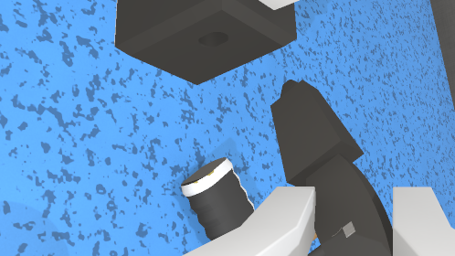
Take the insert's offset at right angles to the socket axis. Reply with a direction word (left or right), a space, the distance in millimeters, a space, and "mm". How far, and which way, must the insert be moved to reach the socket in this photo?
left 17.3 mm
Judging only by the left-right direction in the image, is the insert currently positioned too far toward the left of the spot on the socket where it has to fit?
No
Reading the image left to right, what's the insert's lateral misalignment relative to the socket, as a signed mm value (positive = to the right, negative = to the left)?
+17.3 mm
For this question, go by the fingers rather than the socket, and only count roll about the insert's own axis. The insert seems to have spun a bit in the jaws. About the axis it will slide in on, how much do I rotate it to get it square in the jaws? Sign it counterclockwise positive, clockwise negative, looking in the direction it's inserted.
-32°
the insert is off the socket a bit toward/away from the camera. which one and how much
away, 16.8 mm
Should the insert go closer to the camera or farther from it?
Closer
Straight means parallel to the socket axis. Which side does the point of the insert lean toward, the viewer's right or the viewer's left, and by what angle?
The viewer's left, 14°
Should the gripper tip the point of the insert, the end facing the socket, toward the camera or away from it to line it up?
Toward the camera
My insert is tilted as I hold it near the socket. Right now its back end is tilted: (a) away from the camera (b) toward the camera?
b
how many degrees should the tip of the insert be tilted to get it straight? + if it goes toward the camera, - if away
+15°
